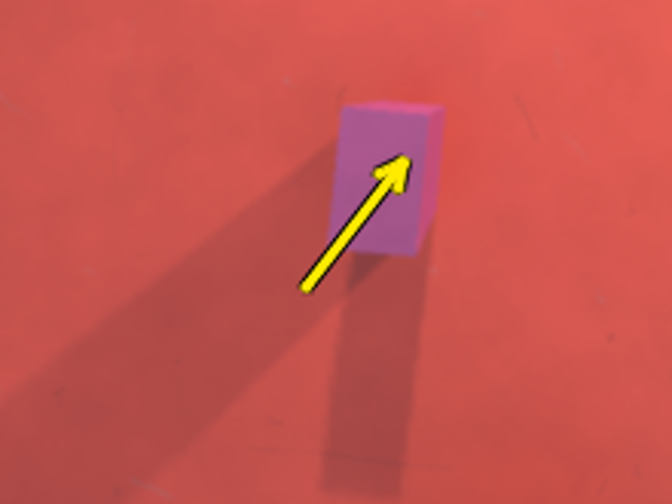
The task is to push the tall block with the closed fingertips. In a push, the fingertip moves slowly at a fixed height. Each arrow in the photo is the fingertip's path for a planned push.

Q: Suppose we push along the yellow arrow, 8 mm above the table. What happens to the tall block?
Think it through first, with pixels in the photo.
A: The push goes from [306, 287] to [403, 162].
In the photo, it goes mostly up.
The center of mass is at [396, 165]. Projected to the push's height, it's at [407, 156].
The push's line passes through the center of mass.
Pushing up, through the center of mass, slides it with almost no turn.
Answer: It slides along with almost no turn.
